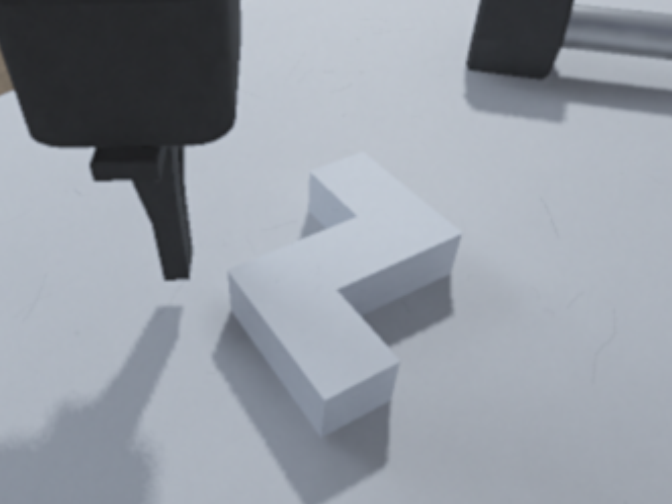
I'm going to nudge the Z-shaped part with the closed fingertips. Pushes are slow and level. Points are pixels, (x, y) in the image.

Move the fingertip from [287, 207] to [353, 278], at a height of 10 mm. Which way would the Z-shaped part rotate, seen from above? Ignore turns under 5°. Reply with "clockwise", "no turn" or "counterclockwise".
no turn
